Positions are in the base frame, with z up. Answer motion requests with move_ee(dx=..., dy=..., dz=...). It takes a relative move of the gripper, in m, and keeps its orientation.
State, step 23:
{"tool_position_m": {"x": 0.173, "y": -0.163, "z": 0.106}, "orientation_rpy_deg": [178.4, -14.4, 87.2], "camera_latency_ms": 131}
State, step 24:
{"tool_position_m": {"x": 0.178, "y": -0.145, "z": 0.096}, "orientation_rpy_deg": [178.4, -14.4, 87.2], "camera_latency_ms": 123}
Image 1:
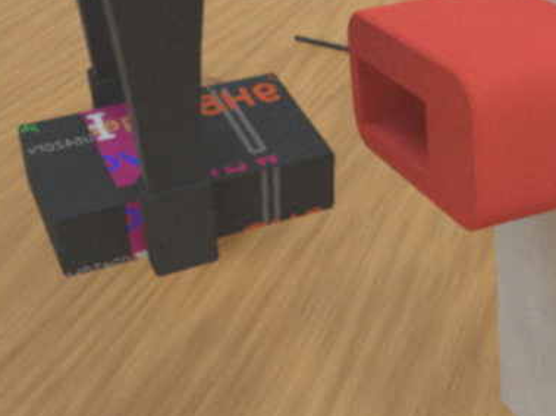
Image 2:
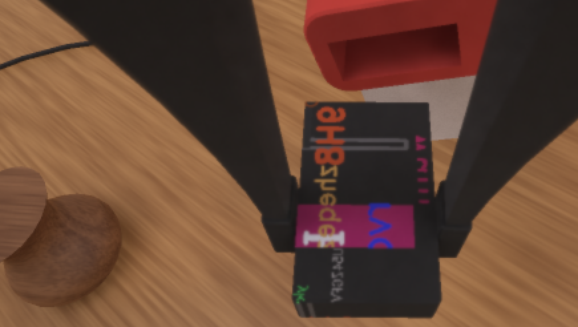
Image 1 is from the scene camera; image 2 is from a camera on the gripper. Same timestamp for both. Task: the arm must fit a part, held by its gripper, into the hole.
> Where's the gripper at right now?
{"x": 0.178, "y": -0.145, "z": 0.096}
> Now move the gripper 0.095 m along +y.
move_ee(dx=0.000, dy=0.095, dz=0.000)
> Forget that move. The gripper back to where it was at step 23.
move_ee(dx=-0.005, dy=-0.018, dz=0.010)
